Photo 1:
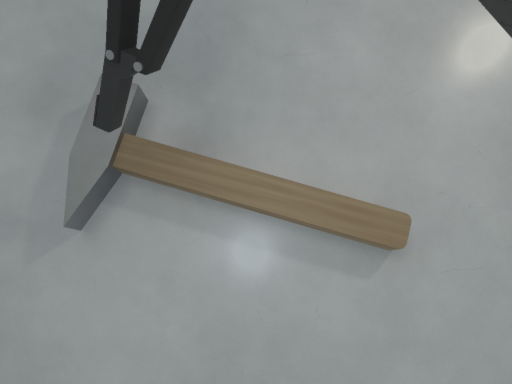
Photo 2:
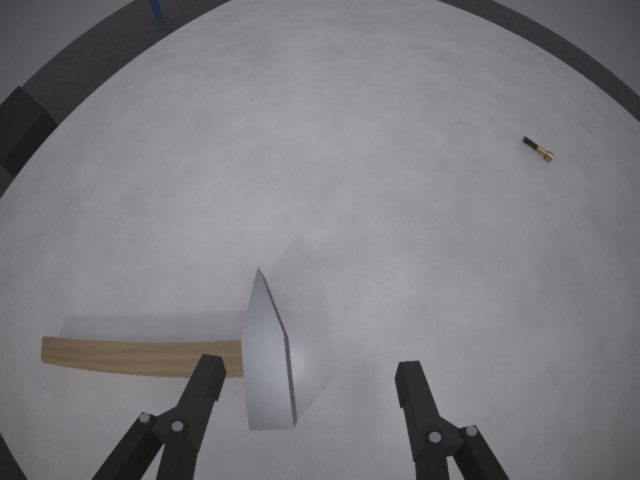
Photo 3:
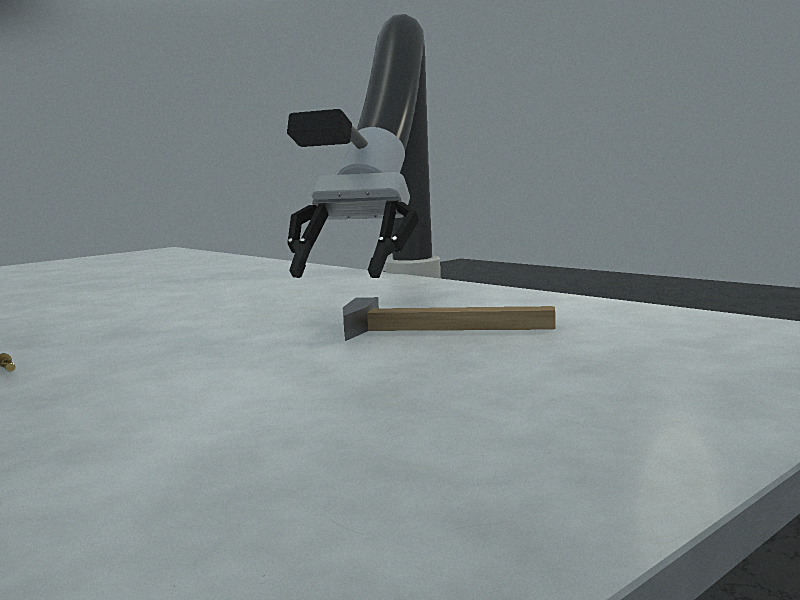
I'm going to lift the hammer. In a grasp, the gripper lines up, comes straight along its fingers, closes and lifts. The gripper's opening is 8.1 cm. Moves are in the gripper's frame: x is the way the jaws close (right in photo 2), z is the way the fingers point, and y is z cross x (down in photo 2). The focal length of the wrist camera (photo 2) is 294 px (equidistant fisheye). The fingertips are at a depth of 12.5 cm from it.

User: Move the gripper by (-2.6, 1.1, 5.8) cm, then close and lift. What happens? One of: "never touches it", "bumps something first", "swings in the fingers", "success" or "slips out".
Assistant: success
